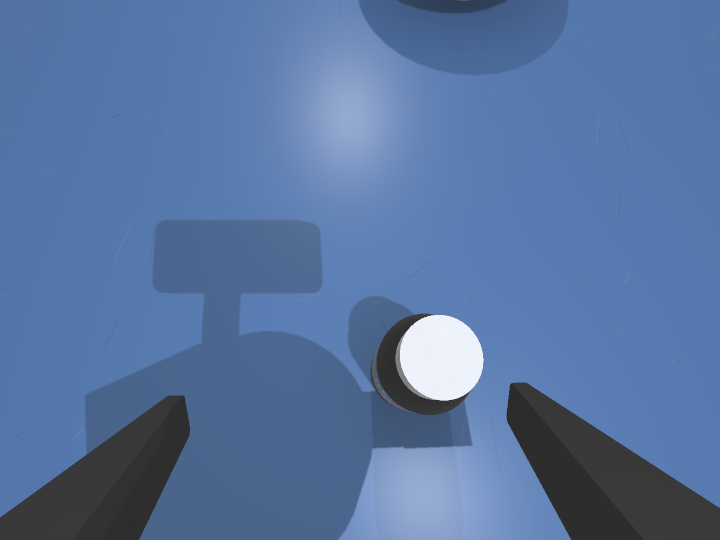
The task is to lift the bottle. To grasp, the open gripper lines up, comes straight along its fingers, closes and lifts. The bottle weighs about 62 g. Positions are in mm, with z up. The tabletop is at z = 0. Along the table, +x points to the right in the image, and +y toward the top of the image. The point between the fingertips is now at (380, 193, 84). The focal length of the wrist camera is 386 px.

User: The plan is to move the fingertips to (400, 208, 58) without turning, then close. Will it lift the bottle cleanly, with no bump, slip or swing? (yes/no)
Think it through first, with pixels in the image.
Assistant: Open fingertips: (272, 370) and (529, 361)
Their height above the table: 58 mm
Way in: clear.
The fingers overlap it by 28 mm from their tips.
Width at the pads: 38 mm
Once gripped, the pads press on it head-on.
Weight: about 62 g
Center of mass: (418, 366)
The pads can hold that.
Answer: yes

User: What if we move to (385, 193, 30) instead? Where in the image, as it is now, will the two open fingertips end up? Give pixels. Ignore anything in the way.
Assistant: (247, 407) and (473, 398)
